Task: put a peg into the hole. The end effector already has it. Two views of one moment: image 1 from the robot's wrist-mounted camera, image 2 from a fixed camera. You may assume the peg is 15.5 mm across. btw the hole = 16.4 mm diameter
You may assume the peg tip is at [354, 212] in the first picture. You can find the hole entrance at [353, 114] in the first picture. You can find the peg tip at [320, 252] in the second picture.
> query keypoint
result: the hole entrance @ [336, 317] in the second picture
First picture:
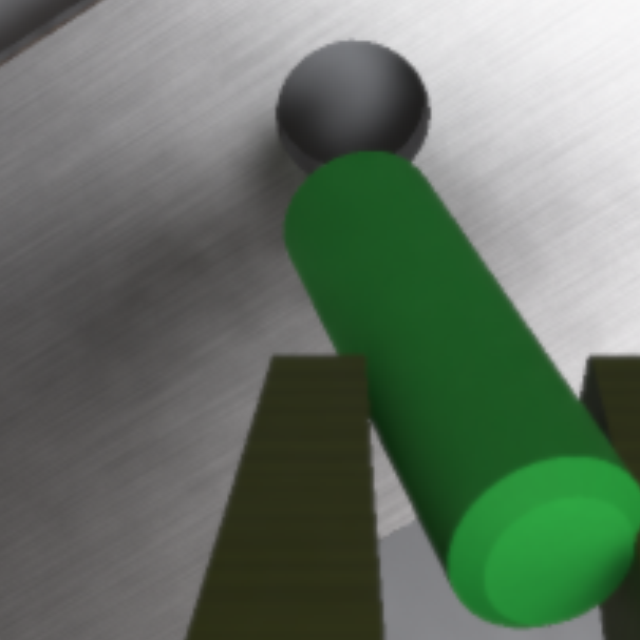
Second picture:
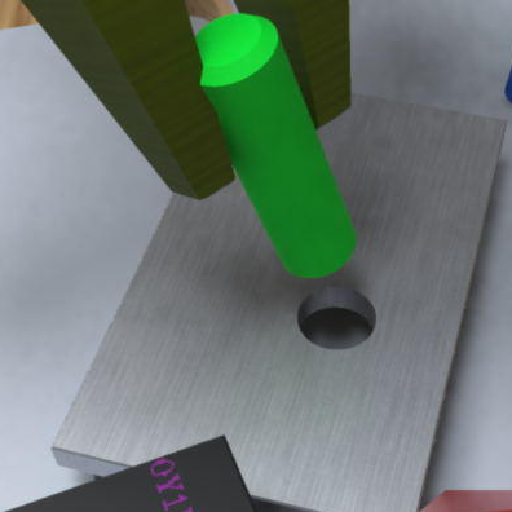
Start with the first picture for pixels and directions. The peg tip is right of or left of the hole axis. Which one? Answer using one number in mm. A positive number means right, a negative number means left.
-1.4
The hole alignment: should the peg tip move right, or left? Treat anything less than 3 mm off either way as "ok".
ok
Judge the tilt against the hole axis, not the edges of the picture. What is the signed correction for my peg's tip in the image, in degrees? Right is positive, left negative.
12°
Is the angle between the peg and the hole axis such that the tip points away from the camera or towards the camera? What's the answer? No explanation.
Towards
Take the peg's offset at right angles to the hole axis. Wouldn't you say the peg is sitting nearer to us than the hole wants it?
No
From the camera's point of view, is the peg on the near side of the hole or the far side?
The far side.
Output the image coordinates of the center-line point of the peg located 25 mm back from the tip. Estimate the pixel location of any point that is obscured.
[435, 350]
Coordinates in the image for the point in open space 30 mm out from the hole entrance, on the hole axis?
[369, 207]
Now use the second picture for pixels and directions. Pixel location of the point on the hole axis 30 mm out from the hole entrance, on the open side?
[340, 216]
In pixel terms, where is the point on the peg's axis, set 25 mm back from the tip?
[281, 165]
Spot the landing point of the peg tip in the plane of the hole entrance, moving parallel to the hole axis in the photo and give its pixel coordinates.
[320, 300]
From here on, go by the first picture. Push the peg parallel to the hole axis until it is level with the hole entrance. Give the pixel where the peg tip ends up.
[347, 165]
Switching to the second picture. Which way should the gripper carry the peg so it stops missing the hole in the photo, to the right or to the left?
It should carry it to the right.
